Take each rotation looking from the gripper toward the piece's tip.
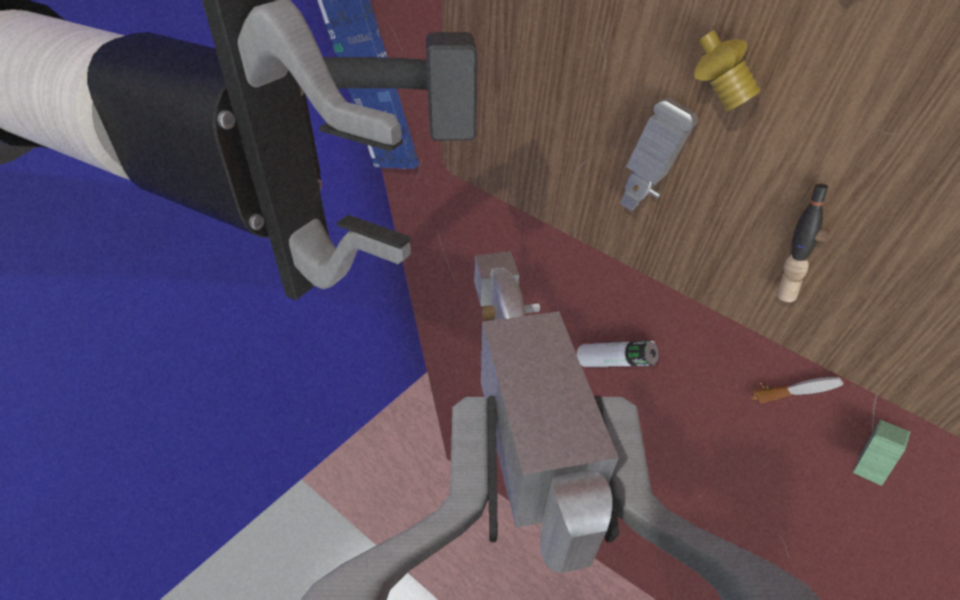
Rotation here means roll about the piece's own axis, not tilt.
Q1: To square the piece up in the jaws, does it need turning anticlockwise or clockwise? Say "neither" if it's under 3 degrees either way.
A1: neither
